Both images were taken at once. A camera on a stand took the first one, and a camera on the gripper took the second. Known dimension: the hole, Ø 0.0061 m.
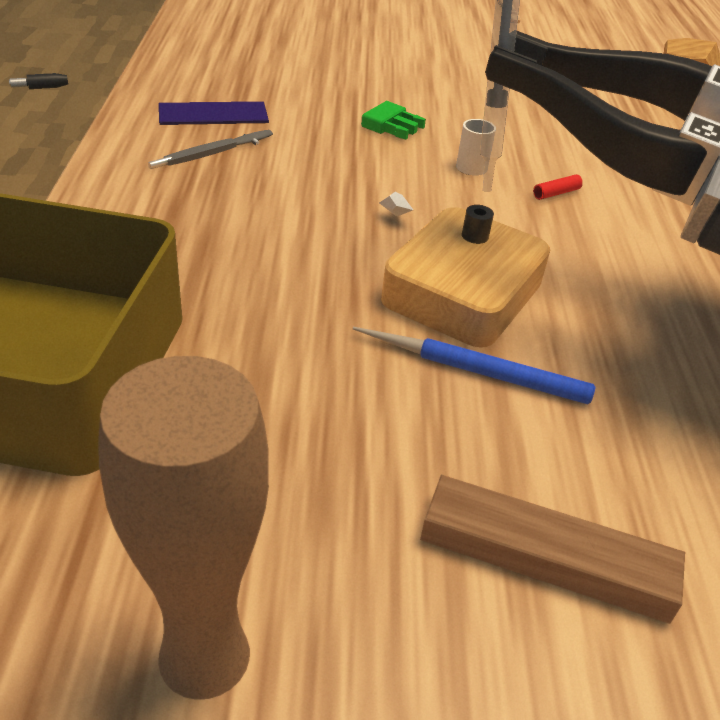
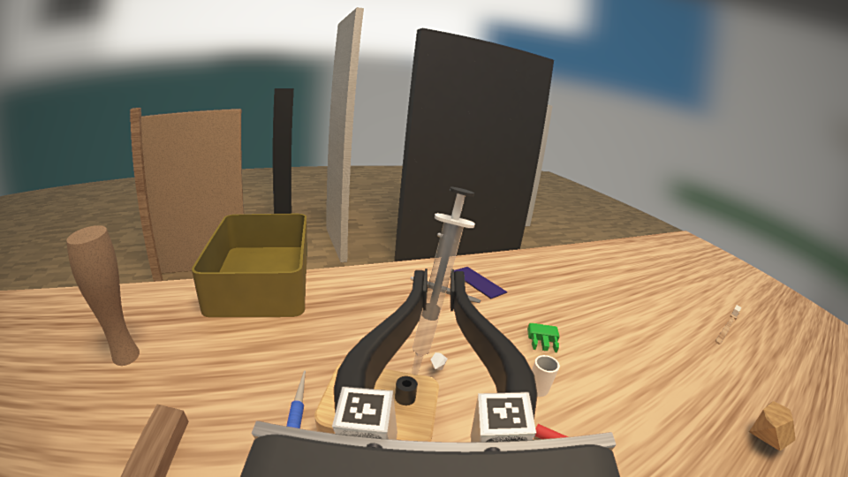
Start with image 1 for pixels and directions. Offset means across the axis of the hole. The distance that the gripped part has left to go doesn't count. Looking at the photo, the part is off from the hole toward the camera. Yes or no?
No
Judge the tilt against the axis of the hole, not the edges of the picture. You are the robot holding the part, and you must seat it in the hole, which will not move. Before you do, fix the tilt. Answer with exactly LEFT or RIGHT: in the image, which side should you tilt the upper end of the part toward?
RIGHT
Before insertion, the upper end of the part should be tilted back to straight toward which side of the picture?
Right
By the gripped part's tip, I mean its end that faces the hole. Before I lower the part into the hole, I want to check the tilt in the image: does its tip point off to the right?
Yes
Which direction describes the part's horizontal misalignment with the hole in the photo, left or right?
Right
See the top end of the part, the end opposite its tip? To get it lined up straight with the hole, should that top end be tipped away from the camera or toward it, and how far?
Toward the camera, 8 degrees.
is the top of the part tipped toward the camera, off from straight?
no
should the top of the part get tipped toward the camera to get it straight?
yes
